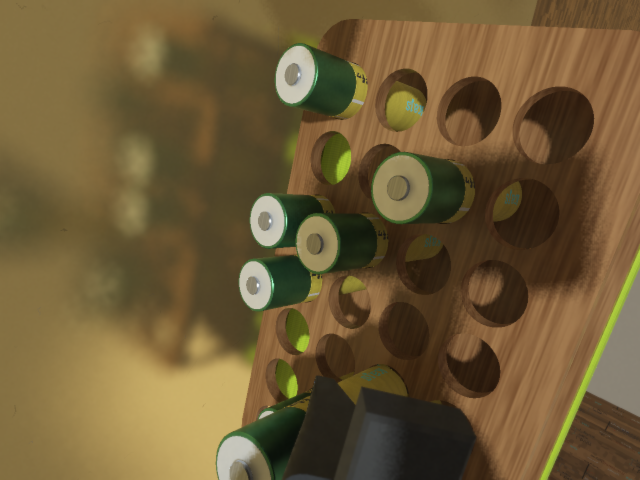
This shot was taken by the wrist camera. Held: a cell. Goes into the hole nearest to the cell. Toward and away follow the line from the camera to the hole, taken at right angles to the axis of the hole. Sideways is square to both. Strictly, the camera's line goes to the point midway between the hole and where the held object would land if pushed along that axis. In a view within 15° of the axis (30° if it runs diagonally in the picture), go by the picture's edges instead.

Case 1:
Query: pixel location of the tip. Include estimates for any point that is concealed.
(382, 393)
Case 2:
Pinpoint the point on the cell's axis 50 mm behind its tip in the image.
(287, 448)
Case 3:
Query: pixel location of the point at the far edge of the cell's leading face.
(363, 403)
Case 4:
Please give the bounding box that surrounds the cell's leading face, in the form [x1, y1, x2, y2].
[359, 365, 408, 420]
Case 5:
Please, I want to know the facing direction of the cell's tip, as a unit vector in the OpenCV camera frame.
[0.57, -0.03, 0.82]
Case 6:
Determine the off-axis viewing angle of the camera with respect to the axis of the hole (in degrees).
39.1°
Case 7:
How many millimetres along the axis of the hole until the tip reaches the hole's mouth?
1.1 mm
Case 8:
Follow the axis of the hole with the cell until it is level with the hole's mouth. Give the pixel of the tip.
(384, 392)
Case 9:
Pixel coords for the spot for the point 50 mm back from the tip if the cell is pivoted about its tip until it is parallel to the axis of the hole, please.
(271, 451)
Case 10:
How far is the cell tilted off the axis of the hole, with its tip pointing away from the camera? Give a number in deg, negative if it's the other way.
6.6
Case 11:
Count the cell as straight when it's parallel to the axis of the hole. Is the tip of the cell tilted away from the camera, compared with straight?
Yes
